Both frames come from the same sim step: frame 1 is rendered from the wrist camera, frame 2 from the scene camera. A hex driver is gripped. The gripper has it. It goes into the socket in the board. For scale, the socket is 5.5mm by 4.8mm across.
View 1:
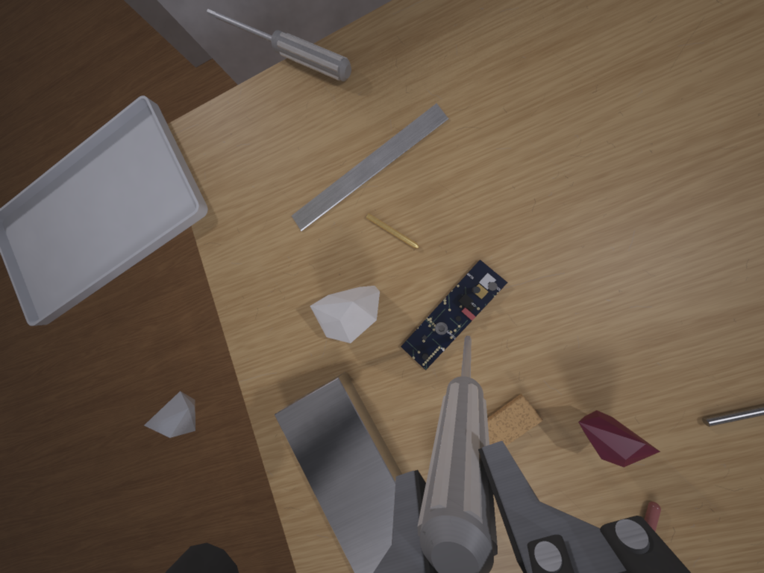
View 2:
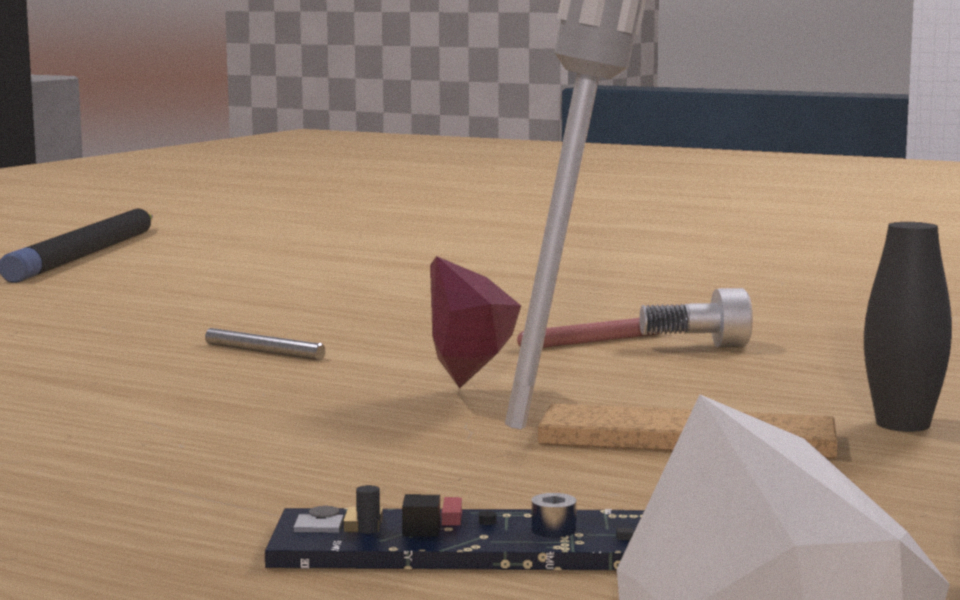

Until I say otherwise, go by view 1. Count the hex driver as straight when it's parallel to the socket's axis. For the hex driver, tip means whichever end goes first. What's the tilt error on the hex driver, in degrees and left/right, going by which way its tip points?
6.6° right
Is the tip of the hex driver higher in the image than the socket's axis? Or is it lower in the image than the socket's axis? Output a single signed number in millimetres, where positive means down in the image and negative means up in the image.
5.3
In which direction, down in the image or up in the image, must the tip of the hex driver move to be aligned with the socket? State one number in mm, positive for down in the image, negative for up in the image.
-5.3
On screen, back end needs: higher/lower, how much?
Higher, 9.3°
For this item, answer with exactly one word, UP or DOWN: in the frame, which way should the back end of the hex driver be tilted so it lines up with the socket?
UP
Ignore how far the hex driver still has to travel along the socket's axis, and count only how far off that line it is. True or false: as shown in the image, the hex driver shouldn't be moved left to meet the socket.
False
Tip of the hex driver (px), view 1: (468, 338)
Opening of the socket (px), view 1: (441, 328)
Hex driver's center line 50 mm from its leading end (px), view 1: (466, 366)
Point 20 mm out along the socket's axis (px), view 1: (441, 331)
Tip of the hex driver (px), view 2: (514, 426)
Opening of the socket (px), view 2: (553, 499)
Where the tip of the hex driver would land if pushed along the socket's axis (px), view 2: (514, 474)
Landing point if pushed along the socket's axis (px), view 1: (466, 336)
